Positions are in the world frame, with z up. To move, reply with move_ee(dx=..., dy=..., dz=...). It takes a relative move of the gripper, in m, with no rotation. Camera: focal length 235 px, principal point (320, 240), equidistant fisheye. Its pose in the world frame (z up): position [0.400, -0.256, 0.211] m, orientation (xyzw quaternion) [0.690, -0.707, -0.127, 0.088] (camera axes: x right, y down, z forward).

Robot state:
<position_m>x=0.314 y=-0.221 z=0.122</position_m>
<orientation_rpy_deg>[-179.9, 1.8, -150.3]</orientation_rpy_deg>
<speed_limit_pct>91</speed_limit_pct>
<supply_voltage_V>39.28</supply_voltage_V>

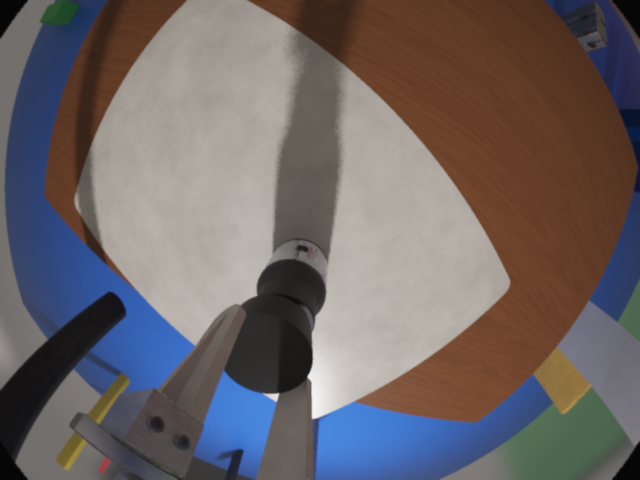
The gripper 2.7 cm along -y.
move_ee(dx=0.000, dy=-0.027, dz=0.000)
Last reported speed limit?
91%
